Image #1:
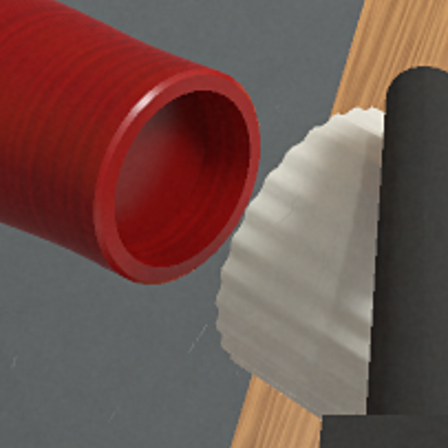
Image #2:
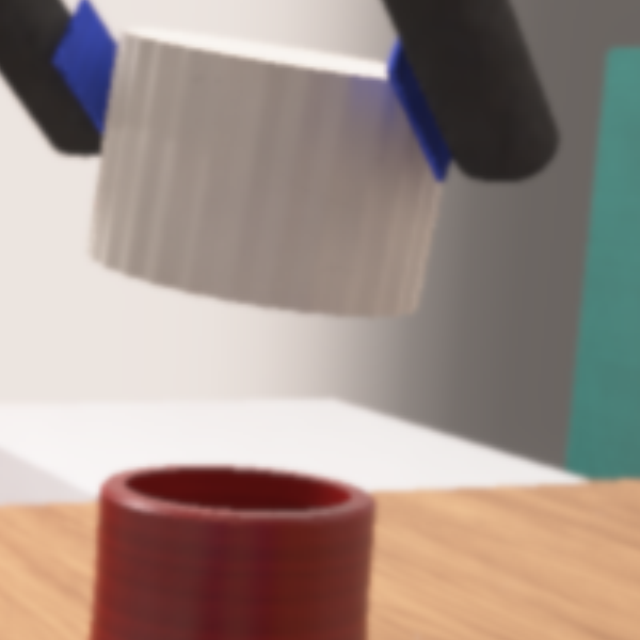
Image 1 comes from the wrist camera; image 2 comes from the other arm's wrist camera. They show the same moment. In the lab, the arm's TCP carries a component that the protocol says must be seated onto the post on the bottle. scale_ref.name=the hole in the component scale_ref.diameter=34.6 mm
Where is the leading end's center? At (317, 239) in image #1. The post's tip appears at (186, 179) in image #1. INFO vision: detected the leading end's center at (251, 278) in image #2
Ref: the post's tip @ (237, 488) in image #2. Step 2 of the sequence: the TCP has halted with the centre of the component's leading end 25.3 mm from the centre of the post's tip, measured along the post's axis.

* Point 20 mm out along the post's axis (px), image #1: (289, 224)
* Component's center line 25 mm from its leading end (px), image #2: (289, 61)
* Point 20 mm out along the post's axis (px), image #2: (248, 322)
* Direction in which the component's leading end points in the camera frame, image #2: [-0.15, 0.94, 0.30]
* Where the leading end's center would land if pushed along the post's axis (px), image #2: (237, 489)
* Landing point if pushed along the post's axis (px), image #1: (185, 181)

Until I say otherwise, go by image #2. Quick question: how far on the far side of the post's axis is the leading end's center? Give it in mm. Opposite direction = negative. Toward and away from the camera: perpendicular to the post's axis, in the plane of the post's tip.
0

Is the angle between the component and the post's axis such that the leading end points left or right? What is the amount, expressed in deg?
Left, 6.4°

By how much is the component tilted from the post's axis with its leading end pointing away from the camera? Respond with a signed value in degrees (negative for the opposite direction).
3.7

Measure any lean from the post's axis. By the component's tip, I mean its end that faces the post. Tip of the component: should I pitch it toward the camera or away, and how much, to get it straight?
Toward, 3.7°

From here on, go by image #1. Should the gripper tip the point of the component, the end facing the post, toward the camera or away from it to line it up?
Away from it
